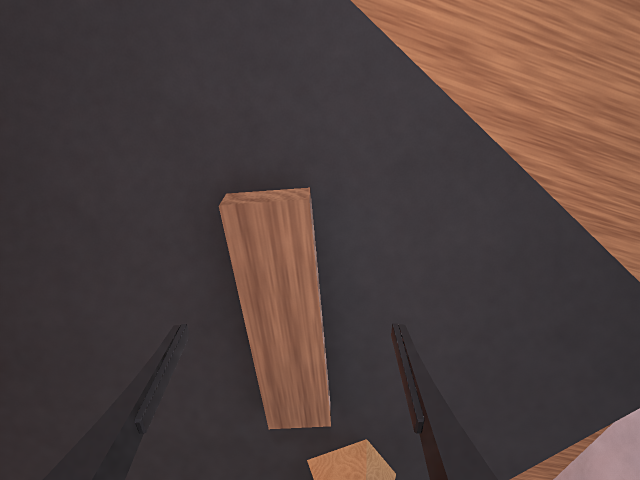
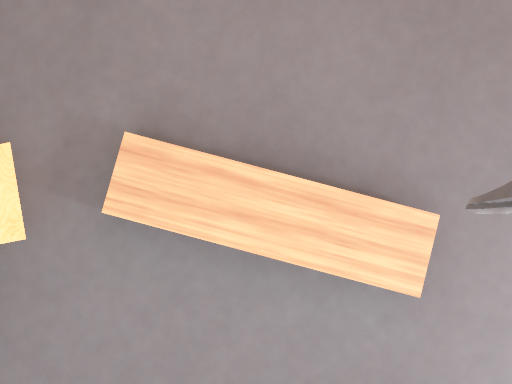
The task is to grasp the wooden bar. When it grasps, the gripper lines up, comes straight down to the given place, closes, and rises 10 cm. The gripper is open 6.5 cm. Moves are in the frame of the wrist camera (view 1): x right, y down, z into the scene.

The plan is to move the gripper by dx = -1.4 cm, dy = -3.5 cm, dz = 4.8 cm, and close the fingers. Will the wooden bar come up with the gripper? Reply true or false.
false

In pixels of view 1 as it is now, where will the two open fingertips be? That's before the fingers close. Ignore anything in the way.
(195, 227) and (339, 226)

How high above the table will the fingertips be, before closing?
2.4 cm

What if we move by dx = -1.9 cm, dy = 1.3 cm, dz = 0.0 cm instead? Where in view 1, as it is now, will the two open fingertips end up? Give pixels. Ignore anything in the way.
(129, 370) and (331, 370)

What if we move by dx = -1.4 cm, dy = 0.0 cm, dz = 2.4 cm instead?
(174, 314) and (342, 314)

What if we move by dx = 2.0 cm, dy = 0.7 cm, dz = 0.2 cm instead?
(253, 349) and (451, 349)

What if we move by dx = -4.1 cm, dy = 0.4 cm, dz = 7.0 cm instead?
(157, 303) and (284, 302)
